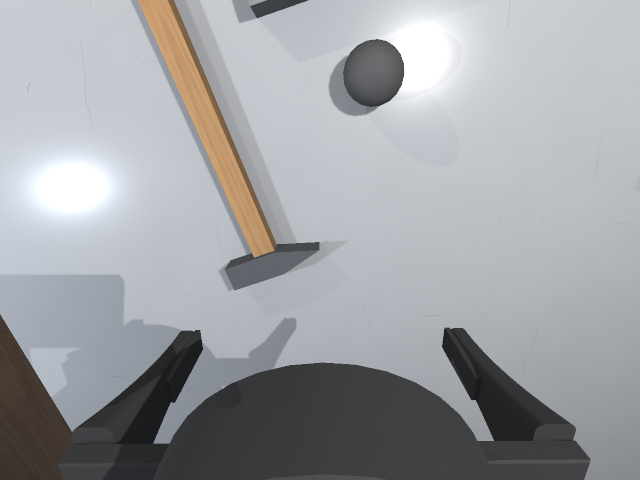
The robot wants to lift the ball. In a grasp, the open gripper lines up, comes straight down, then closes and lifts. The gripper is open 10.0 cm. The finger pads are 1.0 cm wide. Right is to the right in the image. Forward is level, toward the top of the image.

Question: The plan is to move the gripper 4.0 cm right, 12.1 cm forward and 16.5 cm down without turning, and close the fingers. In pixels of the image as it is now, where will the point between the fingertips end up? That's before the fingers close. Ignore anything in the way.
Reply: (373, 74)

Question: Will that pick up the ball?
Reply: Yes

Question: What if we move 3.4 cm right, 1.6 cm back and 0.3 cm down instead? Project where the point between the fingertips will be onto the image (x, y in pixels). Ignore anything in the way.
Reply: (400, 365)

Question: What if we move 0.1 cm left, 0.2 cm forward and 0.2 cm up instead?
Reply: (320, 336)
